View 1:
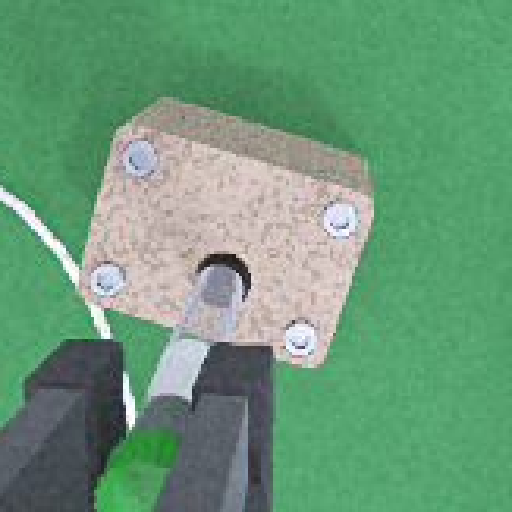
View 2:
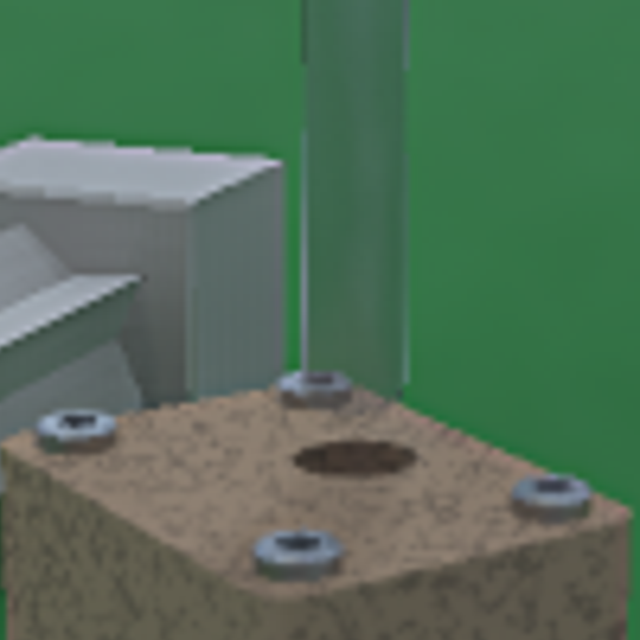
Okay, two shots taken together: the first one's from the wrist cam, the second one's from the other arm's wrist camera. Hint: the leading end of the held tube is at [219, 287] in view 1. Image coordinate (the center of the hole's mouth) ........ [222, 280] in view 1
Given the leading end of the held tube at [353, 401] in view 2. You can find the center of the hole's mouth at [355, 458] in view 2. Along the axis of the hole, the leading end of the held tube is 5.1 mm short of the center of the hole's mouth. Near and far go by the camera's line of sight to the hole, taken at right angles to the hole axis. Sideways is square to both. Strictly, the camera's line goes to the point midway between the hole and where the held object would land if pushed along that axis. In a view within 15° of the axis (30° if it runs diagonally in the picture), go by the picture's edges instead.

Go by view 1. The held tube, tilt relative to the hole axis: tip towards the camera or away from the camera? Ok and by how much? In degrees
0°
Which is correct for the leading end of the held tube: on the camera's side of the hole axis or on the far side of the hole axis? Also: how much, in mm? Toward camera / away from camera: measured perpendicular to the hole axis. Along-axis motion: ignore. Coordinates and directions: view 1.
camera's side, 0.3 mm
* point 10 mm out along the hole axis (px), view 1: [216, 296]
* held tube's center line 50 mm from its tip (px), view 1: [180, 395]
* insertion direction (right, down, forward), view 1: [0.00, -0.37, 0.93]
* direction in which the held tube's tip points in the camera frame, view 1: [0.00, -0.37, 0.93]
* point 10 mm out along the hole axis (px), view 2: [355, 345]
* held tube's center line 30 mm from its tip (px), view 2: [355, 52]
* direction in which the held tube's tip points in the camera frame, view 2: [-0.04, 0.98, 0.21]
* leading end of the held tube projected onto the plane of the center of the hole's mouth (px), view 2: [353, 459]
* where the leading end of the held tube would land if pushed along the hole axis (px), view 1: [222, 279]
